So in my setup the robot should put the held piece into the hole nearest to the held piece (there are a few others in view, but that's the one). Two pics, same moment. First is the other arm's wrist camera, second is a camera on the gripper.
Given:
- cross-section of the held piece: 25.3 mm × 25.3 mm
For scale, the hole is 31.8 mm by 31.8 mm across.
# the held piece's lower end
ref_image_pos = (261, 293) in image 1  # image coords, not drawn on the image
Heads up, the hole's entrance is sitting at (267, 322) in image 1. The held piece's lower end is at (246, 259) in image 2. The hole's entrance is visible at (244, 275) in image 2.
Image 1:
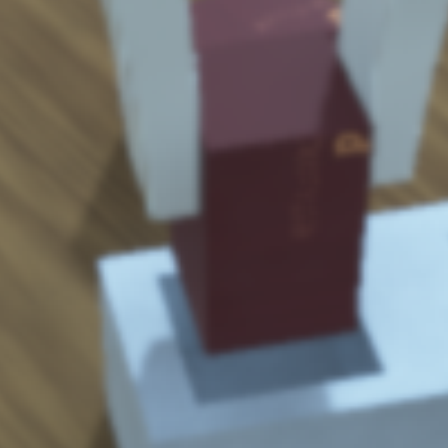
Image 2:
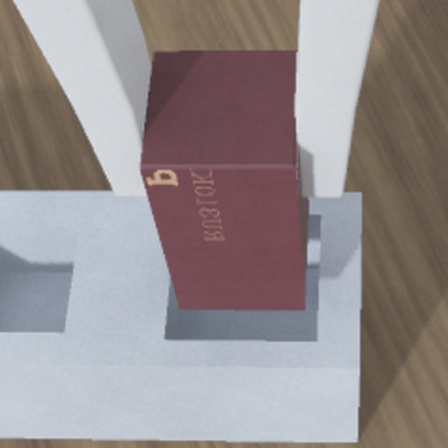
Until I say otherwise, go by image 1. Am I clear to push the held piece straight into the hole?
Yes. It's lined up and straight, so guide it straight in.

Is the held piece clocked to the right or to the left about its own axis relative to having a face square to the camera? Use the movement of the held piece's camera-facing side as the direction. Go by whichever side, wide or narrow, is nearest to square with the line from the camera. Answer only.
right
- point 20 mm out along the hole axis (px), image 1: (269, 234)
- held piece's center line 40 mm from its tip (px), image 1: (268, 103)
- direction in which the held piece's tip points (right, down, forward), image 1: [0.06, 0.71, 0.70]
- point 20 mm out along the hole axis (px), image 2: (234, 217)
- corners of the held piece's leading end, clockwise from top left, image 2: (191, 210), (306, 211), (303, 310), (182, 309)
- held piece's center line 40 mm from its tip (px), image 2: (223, 119)
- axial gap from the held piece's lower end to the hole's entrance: 7 mm
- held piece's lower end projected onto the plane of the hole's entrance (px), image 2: (248, 277)
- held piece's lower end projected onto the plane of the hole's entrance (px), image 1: (260, 322)

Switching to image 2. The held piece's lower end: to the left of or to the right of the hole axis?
right

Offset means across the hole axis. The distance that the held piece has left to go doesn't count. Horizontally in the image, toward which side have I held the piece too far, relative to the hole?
The right.
